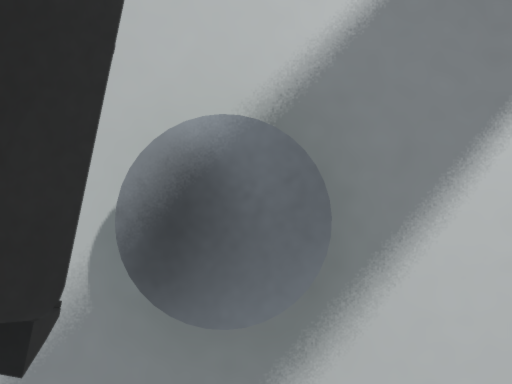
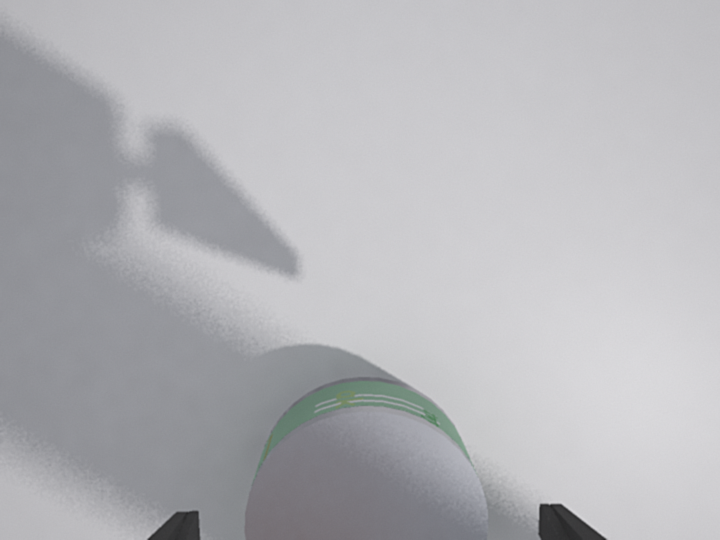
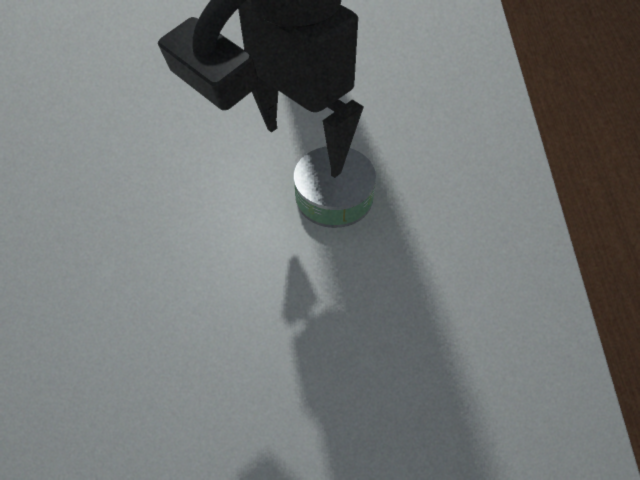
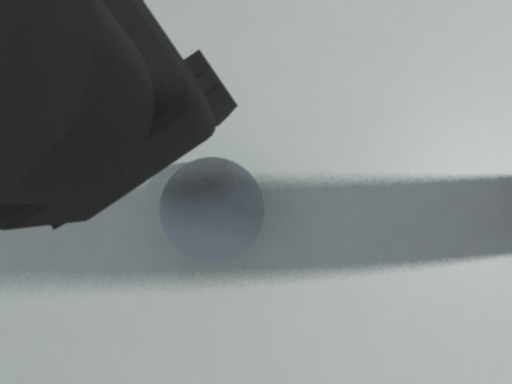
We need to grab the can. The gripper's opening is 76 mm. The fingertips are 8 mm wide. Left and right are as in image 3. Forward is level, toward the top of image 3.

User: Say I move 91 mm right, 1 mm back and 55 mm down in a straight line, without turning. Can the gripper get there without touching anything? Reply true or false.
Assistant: true
